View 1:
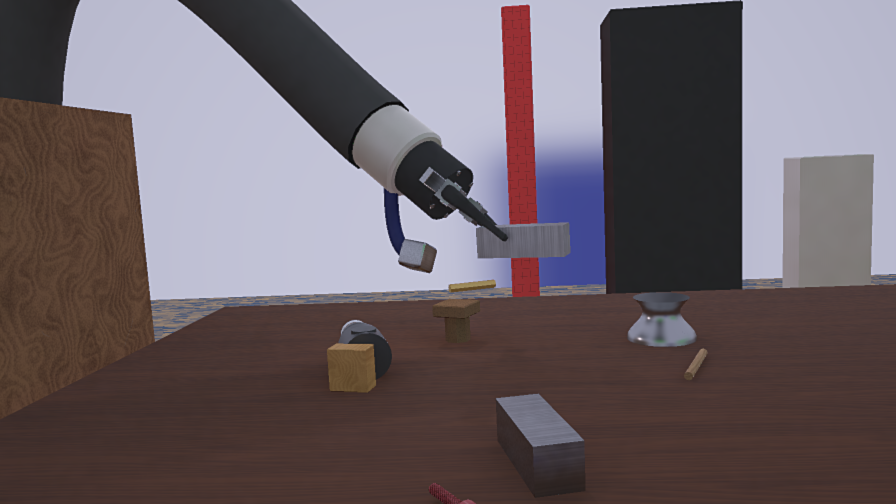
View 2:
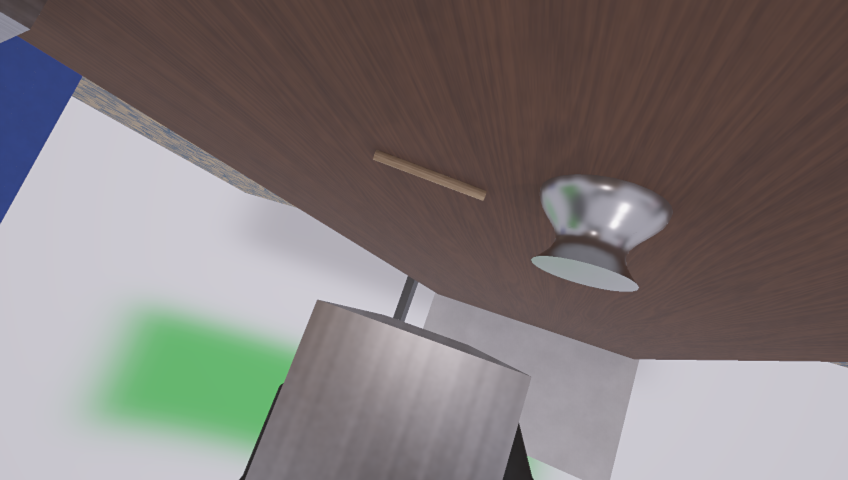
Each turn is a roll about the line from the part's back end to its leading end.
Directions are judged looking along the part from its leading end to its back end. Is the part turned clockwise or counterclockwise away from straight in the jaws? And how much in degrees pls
Counterclockwise, 19°
